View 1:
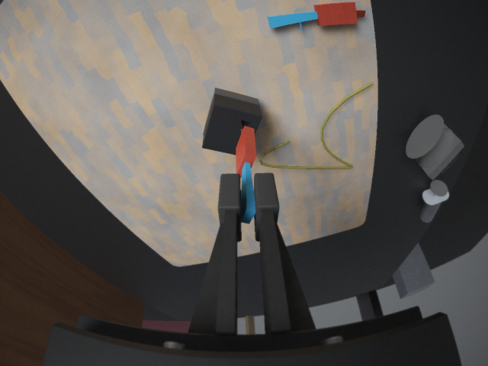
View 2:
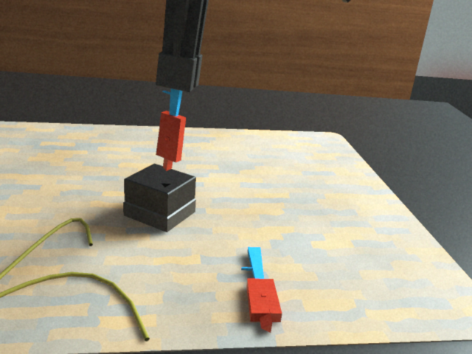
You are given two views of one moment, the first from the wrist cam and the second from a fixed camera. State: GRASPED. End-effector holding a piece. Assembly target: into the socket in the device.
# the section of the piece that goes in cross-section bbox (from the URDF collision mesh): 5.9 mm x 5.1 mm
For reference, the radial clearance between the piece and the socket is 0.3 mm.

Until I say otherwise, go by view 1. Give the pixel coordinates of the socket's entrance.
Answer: (245, 124)

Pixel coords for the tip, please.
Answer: (244, 132)

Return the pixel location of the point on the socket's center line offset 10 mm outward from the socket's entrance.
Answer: (246, 132)

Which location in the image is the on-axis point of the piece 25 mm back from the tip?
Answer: (245, 154)

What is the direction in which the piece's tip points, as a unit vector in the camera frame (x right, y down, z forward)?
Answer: [0.00, -0.66, 0.75]

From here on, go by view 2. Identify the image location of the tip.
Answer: (167, 168)

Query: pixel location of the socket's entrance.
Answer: (165, 184)

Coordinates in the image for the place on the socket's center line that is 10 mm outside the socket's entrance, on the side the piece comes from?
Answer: (165, 170)

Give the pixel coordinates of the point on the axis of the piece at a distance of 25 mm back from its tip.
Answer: (171, 131)

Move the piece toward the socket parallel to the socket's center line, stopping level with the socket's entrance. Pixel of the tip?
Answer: (166, 184)

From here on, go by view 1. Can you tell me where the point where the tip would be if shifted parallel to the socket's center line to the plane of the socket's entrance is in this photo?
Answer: (243, 123)

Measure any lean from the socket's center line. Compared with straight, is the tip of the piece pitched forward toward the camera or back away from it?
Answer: The tip is pitched back away from the camera.

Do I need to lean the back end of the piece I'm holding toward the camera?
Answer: No.

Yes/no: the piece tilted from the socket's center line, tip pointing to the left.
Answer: No
